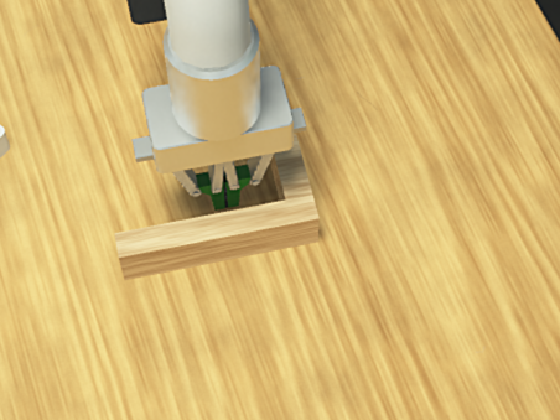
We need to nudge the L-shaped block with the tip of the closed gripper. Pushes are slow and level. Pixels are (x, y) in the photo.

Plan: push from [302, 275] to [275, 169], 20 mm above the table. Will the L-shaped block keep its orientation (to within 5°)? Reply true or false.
false
